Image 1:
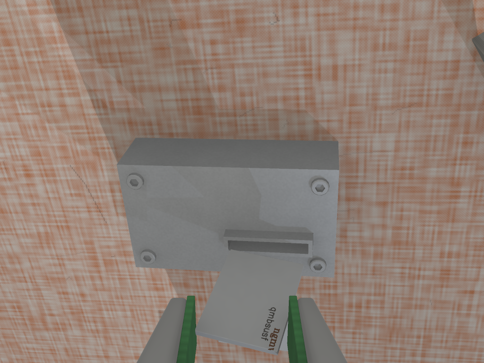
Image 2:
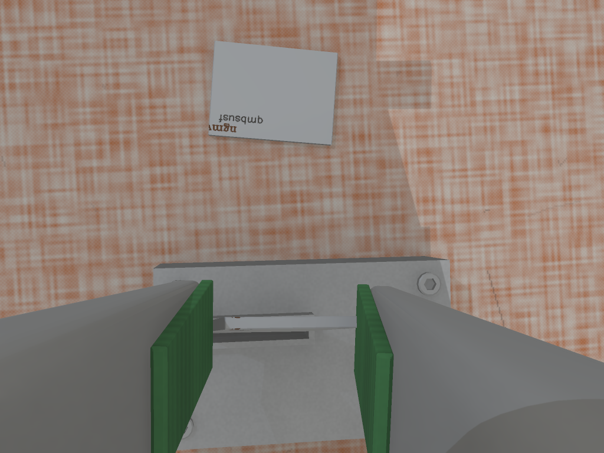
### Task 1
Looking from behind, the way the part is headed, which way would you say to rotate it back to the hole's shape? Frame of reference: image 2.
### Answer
Counterclockwise.
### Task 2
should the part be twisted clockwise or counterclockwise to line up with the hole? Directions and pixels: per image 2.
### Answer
counterclockwise
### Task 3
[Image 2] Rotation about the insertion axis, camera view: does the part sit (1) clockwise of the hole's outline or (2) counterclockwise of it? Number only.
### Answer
1
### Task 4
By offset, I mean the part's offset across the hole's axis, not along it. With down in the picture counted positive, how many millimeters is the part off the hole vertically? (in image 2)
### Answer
-1.6 mm
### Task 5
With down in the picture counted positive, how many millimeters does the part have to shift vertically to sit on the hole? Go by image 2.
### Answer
1.6 mm
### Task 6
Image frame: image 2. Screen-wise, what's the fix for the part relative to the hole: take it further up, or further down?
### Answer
Take it further down on the screen.
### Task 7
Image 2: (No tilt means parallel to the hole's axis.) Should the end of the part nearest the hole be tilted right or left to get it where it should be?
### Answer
right
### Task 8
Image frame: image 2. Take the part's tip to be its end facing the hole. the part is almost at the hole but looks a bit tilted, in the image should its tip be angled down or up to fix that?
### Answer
its tip should be angled up.
